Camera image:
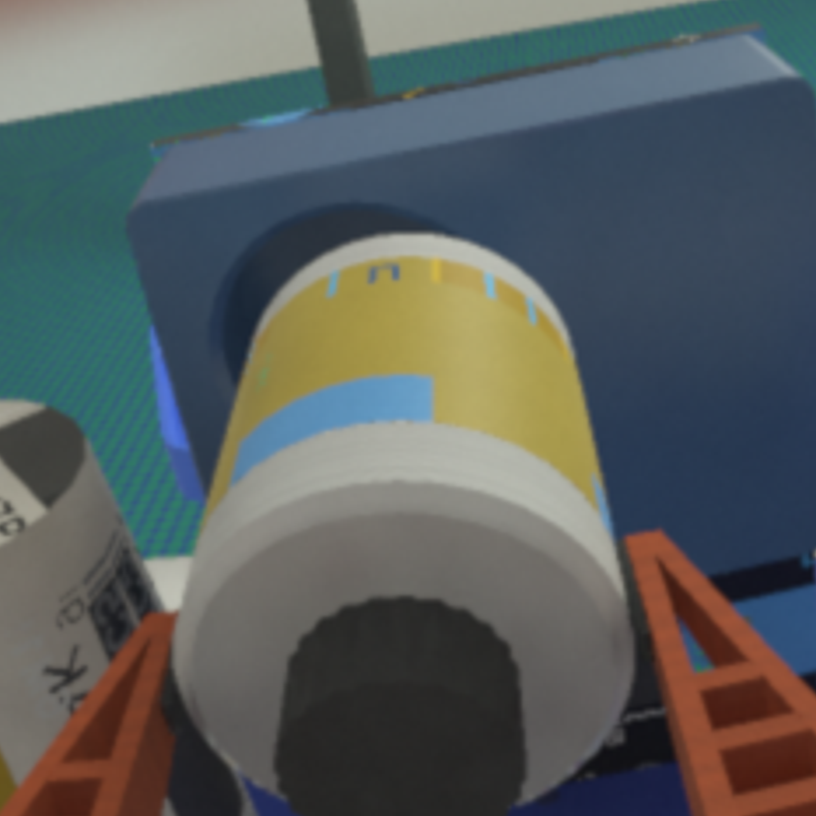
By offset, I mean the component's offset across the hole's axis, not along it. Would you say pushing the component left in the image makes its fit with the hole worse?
No

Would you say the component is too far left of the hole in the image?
No

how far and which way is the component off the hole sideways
7.7 mm right

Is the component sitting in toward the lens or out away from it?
in

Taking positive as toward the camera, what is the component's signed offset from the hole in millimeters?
+11.5 mm

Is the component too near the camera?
Yes
